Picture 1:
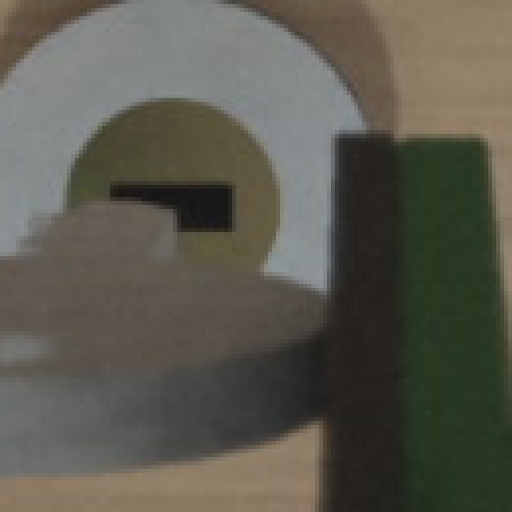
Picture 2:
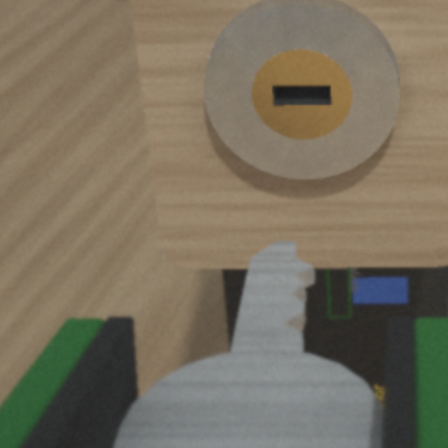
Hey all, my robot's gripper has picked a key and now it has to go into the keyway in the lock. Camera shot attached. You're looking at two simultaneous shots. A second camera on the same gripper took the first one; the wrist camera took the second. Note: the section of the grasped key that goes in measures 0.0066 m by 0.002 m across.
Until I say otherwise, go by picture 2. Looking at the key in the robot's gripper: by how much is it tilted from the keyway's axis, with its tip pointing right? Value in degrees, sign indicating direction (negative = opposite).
0.9
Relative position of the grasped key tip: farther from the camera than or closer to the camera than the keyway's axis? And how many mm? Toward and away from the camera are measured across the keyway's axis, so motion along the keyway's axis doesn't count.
3.6 mm farther
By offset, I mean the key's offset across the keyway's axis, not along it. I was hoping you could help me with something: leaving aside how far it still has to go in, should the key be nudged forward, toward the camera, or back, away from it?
forward
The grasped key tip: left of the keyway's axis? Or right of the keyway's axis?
Right
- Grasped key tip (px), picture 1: [110, 222]
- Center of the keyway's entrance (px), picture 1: [172, 207]
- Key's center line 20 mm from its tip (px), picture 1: [55, 305]
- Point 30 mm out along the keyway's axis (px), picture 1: [109, 306]
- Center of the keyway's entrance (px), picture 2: [302, 95]
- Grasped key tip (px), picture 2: [286, 249]
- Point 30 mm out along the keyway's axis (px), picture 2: [282, 226]
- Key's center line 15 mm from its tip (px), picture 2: [271, 341]
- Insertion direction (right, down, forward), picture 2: [-0.02, -0.49, 0.87]
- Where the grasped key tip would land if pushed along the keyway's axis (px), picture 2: [304, 121]
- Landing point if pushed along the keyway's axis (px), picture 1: [170, 143]
